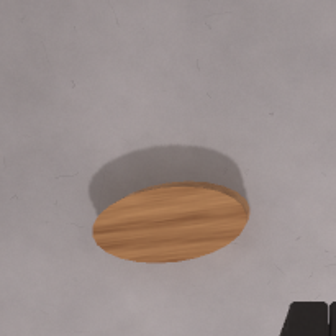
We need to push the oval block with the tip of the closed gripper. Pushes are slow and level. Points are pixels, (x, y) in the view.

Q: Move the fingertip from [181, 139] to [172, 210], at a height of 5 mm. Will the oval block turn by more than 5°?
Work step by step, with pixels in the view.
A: In the view, it goes mostly down.
The center of mass is at [172, 221].
The push's line passes through the center of mass.
Pushing down, through the center of mass, slides it with almost no turn.
Answer: No
